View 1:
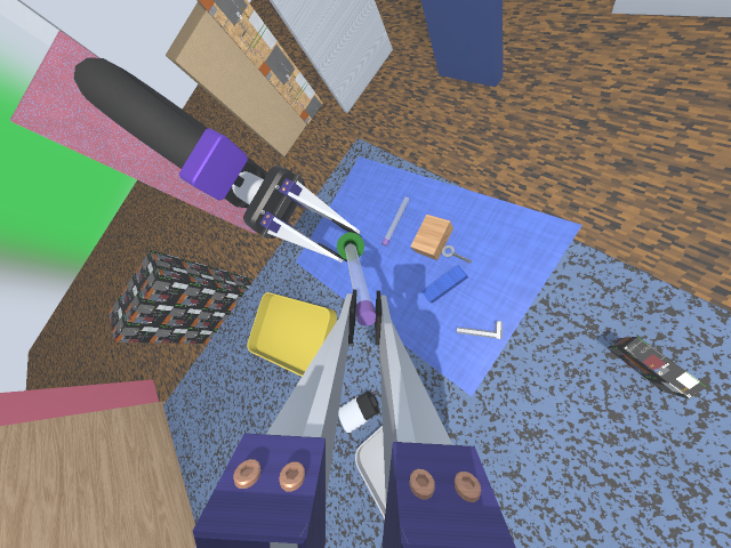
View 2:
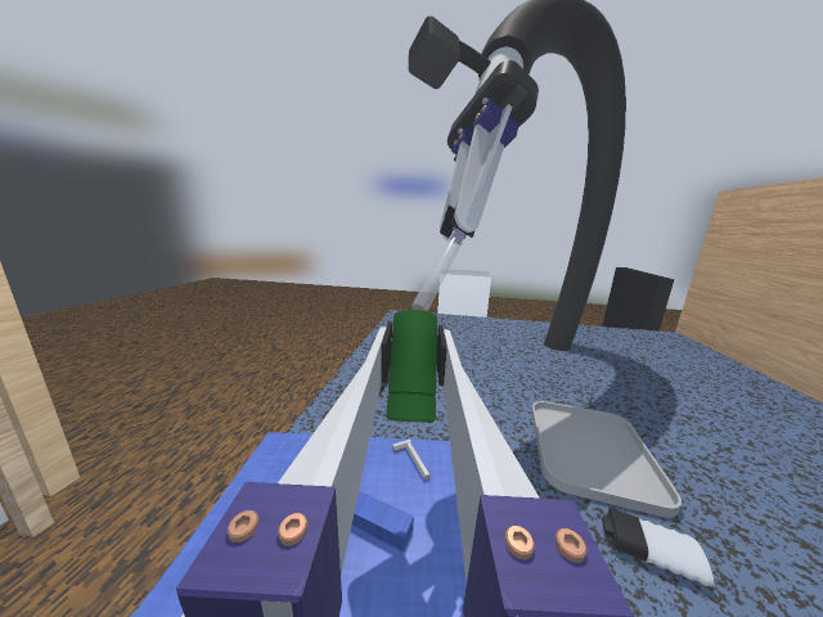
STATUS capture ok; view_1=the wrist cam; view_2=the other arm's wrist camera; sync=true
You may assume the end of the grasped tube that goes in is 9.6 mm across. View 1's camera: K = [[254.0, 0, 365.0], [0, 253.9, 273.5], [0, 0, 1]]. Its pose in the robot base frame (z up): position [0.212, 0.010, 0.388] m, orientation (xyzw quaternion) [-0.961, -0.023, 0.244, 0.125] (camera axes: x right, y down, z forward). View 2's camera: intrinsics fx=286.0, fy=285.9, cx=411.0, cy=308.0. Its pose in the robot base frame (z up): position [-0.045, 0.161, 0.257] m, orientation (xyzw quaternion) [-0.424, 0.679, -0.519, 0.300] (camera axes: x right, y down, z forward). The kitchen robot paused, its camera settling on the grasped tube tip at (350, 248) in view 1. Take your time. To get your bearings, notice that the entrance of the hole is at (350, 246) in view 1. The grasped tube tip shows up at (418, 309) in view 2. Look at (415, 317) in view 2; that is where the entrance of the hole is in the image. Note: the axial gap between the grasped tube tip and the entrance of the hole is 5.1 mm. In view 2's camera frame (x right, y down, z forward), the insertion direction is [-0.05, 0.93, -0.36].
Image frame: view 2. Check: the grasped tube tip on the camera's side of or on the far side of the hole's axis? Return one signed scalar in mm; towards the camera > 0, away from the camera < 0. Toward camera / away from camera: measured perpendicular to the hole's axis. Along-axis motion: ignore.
-0.8
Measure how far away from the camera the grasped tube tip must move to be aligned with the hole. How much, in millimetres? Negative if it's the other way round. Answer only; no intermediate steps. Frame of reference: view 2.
-0.8
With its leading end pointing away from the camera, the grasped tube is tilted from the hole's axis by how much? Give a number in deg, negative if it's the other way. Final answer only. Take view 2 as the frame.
-20
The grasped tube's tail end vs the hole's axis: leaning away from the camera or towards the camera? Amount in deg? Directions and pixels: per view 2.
Away, 20 degrees
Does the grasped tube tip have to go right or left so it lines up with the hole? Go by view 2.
Left
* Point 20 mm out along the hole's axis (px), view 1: (350, 245)
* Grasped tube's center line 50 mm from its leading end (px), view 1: (357, 279)
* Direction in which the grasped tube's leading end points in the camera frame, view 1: [-0.15, -0.53, 0.84]
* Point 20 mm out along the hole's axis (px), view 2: (416, 286)
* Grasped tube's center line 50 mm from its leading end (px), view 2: (445, 259)
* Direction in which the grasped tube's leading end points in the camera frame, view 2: [-0.38, 0.69, -0.61]
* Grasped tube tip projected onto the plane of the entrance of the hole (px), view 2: (418, 318)
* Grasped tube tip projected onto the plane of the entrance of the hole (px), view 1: (350, 248)
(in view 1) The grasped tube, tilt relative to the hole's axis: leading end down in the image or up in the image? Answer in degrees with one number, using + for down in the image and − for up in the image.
-27
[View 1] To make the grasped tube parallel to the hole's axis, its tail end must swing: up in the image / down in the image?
Up
